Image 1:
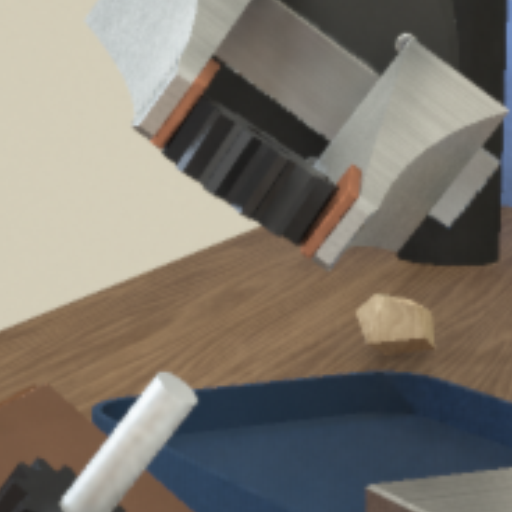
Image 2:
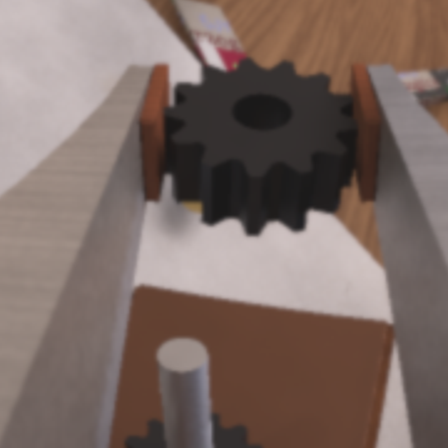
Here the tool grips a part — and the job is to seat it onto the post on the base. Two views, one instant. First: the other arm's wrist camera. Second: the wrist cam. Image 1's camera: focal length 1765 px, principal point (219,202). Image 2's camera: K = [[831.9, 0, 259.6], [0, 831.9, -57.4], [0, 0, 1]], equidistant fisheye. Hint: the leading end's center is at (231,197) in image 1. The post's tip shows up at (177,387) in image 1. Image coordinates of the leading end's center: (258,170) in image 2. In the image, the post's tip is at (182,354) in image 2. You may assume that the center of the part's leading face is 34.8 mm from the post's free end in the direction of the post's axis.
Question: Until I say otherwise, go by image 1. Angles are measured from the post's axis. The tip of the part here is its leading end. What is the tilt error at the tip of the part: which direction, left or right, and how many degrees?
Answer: Right, 3.4°
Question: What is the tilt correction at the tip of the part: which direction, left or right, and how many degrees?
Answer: Left, 3.4°
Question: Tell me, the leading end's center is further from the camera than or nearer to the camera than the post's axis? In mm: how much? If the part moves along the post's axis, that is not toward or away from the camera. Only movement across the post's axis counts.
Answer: Nearer, 5.8 mm
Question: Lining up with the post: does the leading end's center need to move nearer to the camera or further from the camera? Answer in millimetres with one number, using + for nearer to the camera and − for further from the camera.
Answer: -5.8
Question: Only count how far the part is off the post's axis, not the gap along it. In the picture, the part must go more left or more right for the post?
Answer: More right
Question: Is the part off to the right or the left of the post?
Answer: It's off to the left.
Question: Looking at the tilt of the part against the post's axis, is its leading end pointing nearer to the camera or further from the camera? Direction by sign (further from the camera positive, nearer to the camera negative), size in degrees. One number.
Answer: -9.4
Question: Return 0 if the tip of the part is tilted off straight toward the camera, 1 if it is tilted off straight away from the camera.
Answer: 0
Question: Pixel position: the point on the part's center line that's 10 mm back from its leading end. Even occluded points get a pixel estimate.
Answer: (264,147)
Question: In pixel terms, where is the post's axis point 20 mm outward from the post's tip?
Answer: (244,301)
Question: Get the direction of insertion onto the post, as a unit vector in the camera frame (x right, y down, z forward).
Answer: [-0.58, 0.77, 0.27]
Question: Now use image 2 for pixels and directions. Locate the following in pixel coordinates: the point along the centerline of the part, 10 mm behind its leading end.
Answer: (261,119)
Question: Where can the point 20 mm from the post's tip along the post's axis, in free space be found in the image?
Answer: (176,264)
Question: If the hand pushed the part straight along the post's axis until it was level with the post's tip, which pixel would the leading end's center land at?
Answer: (258,337)
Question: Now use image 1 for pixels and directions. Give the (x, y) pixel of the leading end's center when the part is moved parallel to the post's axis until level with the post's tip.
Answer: (113,353)
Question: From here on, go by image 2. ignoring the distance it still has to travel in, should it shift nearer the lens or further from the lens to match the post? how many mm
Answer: nearer the lens, 3.9 mm
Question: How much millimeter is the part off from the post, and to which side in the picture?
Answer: 13.1 mm to the right
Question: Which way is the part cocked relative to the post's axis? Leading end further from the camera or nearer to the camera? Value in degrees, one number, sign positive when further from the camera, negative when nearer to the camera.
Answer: 9.8
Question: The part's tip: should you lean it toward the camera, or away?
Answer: toward
